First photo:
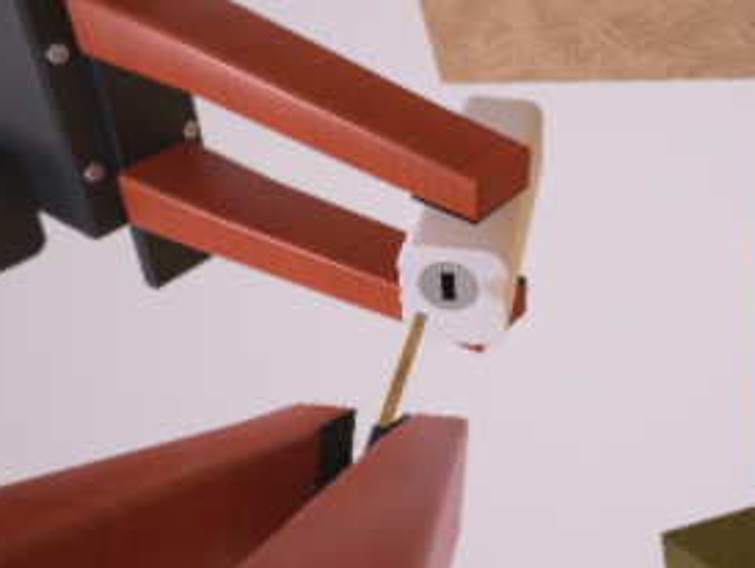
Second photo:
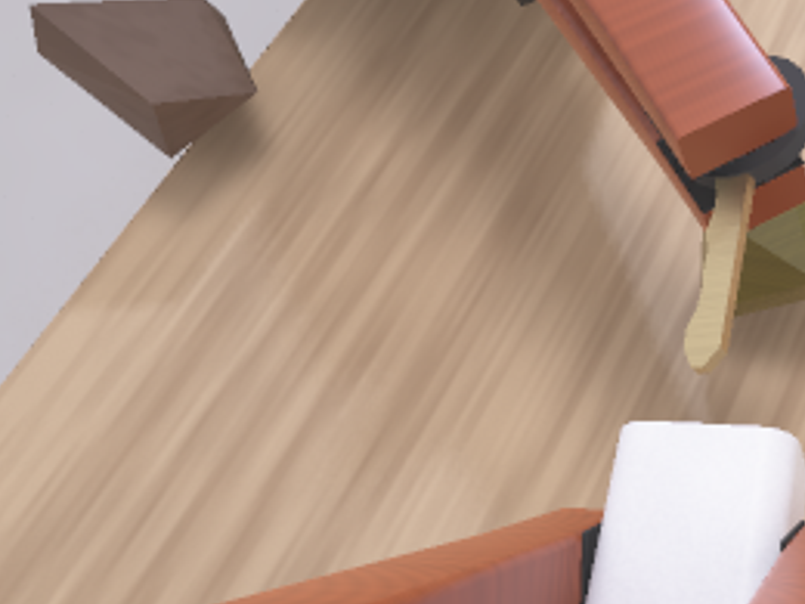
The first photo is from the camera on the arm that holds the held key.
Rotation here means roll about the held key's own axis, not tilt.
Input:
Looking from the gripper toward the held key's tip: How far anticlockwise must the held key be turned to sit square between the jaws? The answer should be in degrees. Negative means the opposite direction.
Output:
18
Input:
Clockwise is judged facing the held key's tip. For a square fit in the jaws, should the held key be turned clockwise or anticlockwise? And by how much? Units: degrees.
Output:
clockwise, 18°
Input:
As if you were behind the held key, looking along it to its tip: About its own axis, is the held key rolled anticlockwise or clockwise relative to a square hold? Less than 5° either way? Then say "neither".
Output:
clockwise
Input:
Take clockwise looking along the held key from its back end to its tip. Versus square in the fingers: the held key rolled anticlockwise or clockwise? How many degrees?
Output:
clockwise, 18°
